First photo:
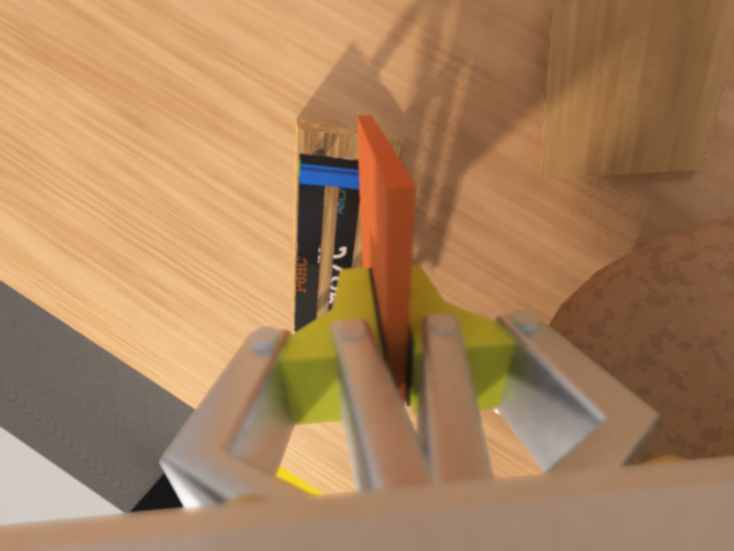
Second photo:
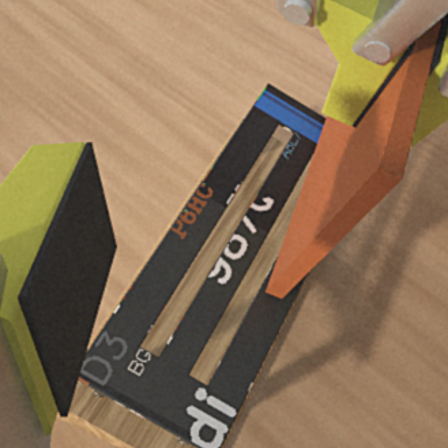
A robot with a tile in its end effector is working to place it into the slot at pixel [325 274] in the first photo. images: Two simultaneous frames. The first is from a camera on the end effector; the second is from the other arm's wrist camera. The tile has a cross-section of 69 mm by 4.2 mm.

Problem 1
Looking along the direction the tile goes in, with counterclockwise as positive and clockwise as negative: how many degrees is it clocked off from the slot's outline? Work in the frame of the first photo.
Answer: 9°
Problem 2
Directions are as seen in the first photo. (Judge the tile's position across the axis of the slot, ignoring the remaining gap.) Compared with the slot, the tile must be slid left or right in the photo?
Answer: Left
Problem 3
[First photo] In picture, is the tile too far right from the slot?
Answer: Yes
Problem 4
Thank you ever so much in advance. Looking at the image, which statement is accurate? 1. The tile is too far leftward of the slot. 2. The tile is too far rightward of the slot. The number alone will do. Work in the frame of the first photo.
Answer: 2
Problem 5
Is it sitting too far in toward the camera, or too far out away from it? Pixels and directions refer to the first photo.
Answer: Too far in toward the camera
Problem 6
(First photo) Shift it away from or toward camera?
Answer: Away
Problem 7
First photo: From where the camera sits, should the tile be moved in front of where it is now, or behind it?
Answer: behind
